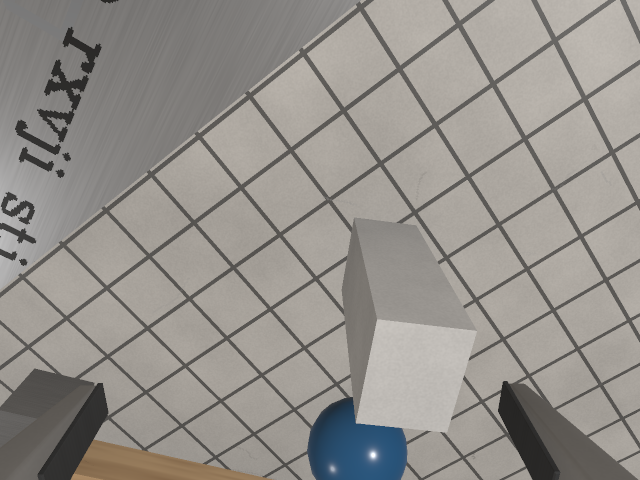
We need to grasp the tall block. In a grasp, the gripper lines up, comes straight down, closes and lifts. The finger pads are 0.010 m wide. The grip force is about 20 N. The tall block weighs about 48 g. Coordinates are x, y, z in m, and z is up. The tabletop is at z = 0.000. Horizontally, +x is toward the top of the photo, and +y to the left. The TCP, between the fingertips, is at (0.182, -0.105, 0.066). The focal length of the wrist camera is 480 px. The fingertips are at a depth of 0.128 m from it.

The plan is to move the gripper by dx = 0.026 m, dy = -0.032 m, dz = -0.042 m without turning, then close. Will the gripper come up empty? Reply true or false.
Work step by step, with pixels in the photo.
Open fingertips: (243, 247) and (561, 246)
Their height above the table: 0.023 m
Way in: clear.
The fingers overlap it by 0.050 m from their tips.
Width at the pads: 0.024 m
Once gripped, the pads press on it about 5° from head-on.
Weight: about 48 g
Center of mass: (391, 305), 0.014 m horizontally from the middle of where it's gripped
The pads can hold that.
Answer: false
